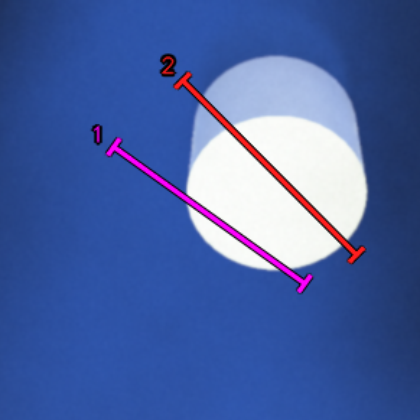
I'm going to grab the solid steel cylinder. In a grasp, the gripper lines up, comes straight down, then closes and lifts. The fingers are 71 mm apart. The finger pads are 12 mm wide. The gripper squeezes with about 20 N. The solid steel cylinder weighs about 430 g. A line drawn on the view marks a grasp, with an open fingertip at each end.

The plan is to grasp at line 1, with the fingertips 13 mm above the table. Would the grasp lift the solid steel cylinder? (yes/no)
no
